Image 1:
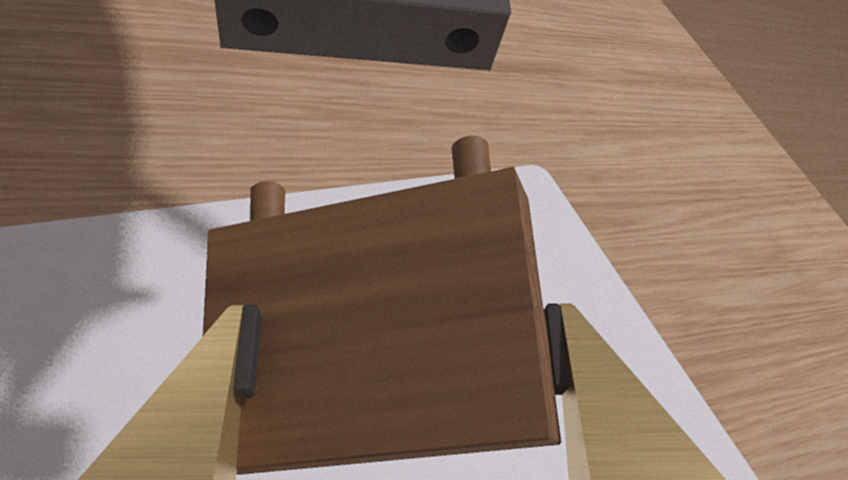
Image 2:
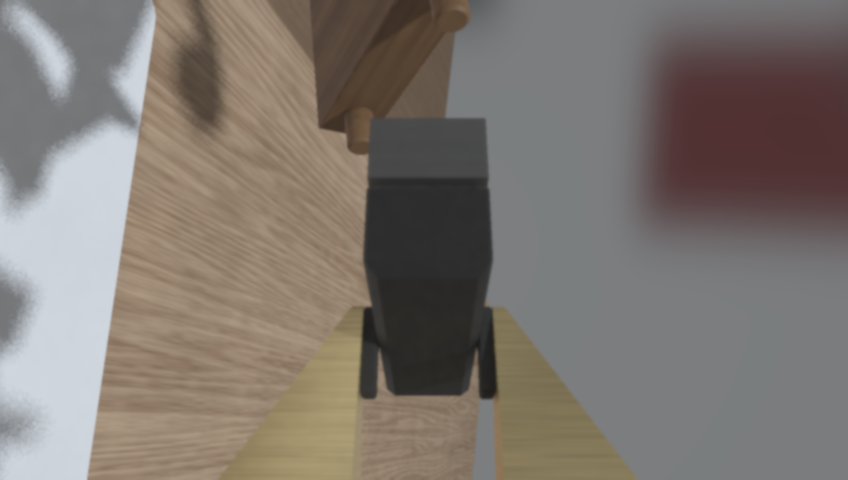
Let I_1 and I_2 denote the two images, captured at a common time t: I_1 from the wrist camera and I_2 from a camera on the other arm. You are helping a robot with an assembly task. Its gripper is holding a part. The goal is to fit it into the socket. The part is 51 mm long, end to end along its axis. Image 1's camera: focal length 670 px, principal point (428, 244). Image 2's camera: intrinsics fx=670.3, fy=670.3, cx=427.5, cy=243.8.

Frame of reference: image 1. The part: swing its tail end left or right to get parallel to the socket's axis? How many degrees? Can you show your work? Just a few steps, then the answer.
Leading end at (364, 166)
50 mm back along its center line: (375, 455)
If it were straight, that would be at (367, 449)
The difference has a component of 8.7 px right
At about 6.73 px/mm, that's 8.7 / 6.73 = 1.3 mm
Its tail end leans asin(1.3 / 50) = 1° that way, so its leading end points left
Answer: 1° left
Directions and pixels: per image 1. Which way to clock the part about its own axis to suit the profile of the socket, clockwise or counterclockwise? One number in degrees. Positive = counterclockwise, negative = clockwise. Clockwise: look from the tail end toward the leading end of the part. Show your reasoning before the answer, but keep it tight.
Across its leading end, its midline runs from (253, 190) to (486, 139)
Matched to the socket, that would run from (233, 163) to (485, 169)
So it's rolled about 28° counterclockwise
Answer: -28
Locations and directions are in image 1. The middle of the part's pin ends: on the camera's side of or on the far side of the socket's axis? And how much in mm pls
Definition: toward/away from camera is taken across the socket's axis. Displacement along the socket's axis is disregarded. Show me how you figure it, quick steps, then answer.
Image 1: leading end at (364, 166), socket at (363, 31)
Image 2: leading end at (402, 92), socket at (428, 218)
Let g be the gap along the axis, d the offset away from image 1's camera, and s the offset to the right in image 1
s ≈ -0.1 mm
In image 1 it looks 23.1 mm out along the axis: 0.69 g + 0.72 d = 23.1
In image 2 it looks -5.0 mm across the axis (right is positive): -1.0 d + 0.09 s = -5.0
Solving: g = 28.3 mm, d = 5.0 mm
Answer: 5.0 mm to the far side
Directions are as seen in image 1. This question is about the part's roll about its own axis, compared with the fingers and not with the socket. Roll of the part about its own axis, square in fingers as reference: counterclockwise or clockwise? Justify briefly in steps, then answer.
Across its leading end, its midline runs from (253, 190) to (486, 139)
Square in the fingers, that would run from (236, 172) to (489, 160)
So it's rolled about 20° counterclockwise
Answer: counterclockwise
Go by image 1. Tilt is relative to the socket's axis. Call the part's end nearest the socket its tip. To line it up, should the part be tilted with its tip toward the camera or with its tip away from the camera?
Tilt it 8° with its tip away from the camera.
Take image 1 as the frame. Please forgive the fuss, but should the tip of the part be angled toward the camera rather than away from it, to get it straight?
No
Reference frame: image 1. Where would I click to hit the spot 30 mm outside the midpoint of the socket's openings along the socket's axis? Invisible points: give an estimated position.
(365, 157)
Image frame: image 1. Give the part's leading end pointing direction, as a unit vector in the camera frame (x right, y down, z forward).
[-0.07, -0.93, 0.36]
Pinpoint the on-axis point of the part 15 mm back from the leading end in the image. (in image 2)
(394, 34)
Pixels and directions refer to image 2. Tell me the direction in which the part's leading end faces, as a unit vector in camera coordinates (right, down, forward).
[0.13, 0.89, -0.44]
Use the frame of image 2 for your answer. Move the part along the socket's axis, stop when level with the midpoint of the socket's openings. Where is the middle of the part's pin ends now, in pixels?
(399, 217)
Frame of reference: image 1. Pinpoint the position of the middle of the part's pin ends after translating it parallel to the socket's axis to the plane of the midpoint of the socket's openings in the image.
(363, 50)
